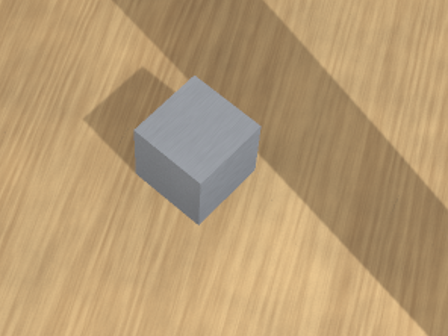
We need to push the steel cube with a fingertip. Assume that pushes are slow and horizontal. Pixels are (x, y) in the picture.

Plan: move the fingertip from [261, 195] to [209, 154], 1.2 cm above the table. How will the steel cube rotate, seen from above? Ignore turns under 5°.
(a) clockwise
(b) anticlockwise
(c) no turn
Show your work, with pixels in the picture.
In the picture, it goes mostly left.
The center of mass is at [196, 150]. Projected to the push's height, it's at [196, 161].
The push's line passes above the center of mass.
Pushing left, above the center of mass, turns it counterclockwise.
Answer: b
